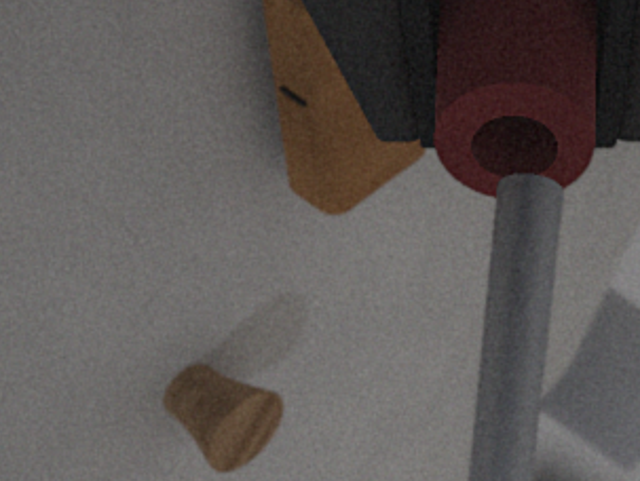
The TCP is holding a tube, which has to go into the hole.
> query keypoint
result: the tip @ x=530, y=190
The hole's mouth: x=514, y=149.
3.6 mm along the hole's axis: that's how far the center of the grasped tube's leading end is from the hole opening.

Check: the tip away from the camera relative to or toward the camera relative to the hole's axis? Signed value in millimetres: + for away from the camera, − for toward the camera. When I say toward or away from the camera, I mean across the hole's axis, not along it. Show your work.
Tip at x=530, y=190, hole at x=514, y=149
Gap along the axis ≈ 3.6 mm
Pushed straight in, it lands at x=531, y=153
Its miss has a component of 3.7 px away from the camera
Scale that way ≈ 7.81 px/mm
Offset = 3.7 / 7.81 = 0.5 mm
Final answer: 0.5
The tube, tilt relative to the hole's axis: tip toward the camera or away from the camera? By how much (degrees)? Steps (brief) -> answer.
If it were straight, the tube would be seen about 55° from end-on
It's seen about 66° from end-on
Its tail end leans 66 - 55 = 11° away from the camera, so its tip points toward the camera
Final answer: toward, 11 degrees
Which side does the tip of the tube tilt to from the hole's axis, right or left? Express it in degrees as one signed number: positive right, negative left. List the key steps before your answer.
Tip at x=530, y=190
20 mm back along its center line: x=507, y=409
If it were straight, that would be at x=525, y=403
The difference has a component of 17.6 px left
At about 10.86 px/mm, that's 17.6 / 10.86 = 1.6 mm
Its tail end leans asin(1.6 / 20) = 5° that way, so its tip points right
Final answer: 5
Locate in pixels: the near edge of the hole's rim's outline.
x=514, y=115
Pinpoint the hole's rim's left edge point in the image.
x=471, y=148
